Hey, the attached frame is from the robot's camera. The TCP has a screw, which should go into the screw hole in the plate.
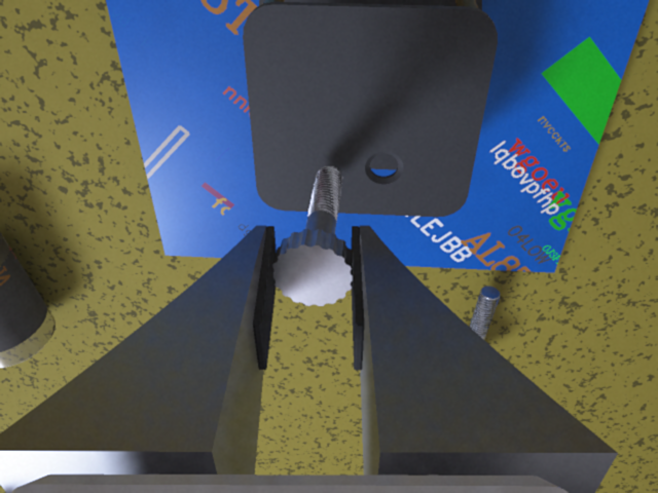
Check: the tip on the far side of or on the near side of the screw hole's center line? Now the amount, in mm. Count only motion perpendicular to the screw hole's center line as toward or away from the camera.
far side, 1.4 mm
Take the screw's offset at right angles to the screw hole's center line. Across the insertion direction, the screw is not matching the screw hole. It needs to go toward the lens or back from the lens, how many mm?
Toward the lens, 1.4 mm.
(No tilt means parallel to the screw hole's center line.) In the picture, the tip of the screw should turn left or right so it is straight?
left
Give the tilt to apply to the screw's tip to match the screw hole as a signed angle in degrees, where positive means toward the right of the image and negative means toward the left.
-2°
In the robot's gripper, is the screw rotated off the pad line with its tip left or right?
right
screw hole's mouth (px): [384, 168]
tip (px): [329, 176]
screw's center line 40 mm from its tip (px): [314, 264]
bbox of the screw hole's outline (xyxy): [369, 155, 398, 180]
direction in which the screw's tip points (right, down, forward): [0.09, -0.62, 0.78]
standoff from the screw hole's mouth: 3.7 mm
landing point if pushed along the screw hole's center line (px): [330, 170]
